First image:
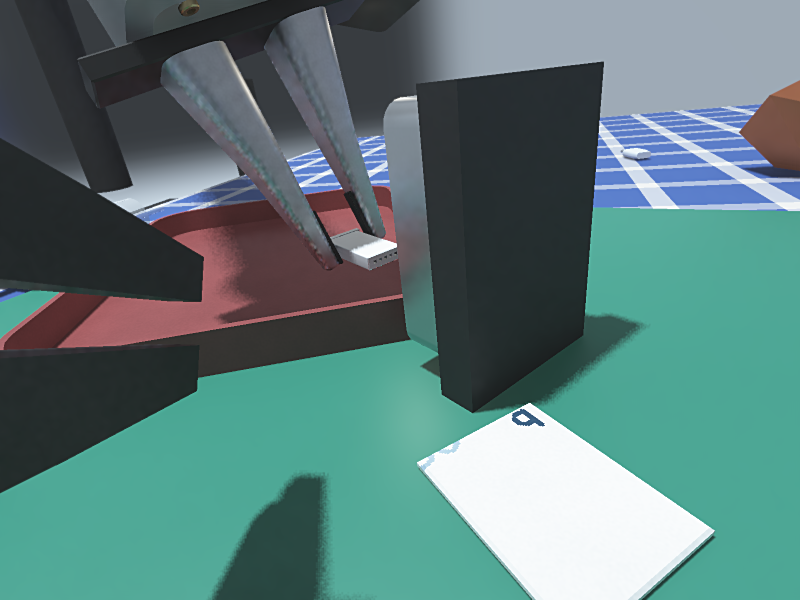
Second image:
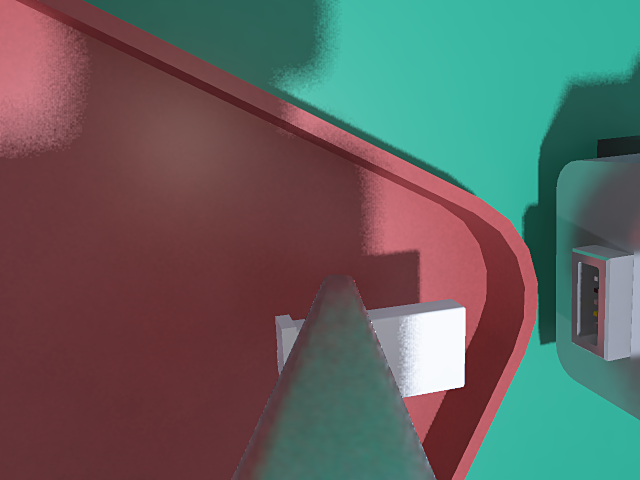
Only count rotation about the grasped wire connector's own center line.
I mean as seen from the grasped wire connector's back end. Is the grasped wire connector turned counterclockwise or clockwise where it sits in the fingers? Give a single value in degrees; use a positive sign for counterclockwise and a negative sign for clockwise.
11
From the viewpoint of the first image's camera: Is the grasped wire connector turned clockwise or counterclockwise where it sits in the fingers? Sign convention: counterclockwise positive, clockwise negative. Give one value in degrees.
-11
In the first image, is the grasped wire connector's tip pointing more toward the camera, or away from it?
toward
